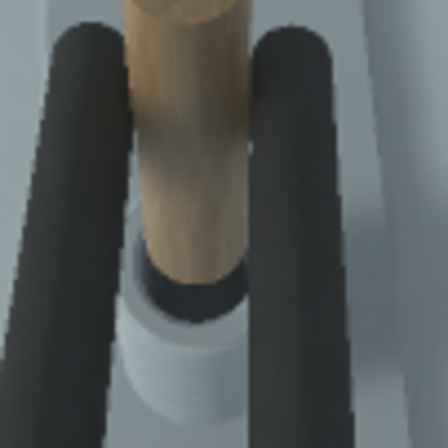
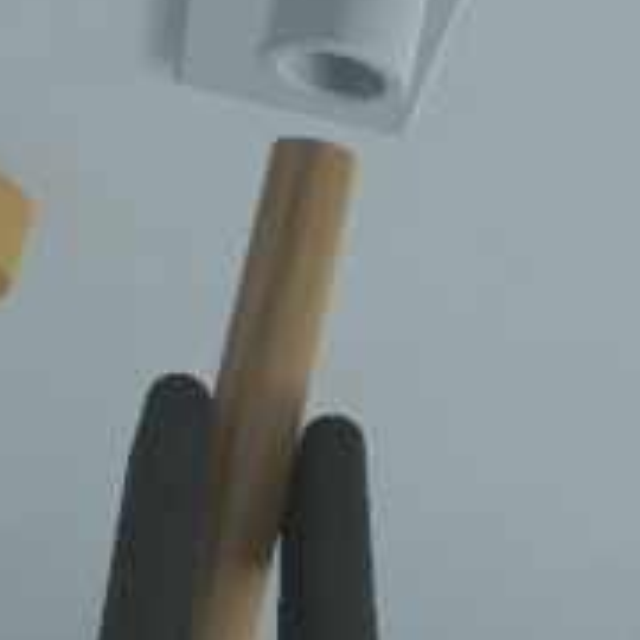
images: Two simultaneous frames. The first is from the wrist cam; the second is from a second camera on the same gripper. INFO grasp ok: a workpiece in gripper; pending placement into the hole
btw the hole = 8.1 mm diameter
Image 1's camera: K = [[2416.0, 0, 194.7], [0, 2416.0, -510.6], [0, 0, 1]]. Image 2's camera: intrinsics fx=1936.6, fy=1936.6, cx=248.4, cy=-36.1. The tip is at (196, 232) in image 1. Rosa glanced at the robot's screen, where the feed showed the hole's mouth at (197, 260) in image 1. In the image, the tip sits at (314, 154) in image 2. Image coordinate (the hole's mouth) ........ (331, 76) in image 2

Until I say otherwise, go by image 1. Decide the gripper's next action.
It's lined up and straight, so slide it straight in.
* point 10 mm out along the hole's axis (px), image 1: (195, 217)
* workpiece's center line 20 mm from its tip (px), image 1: (192, 132)
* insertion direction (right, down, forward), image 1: [0.02, 0.55, 0.84]
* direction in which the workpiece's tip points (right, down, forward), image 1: [0.01, 0.55, 0.83]
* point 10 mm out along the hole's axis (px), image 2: (306, 193)
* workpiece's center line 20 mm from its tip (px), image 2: (258, 404)
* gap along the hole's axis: 6.8 mm
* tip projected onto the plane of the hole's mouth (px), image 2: (331, 76)
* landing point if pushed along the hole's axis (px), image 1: (197, 260)
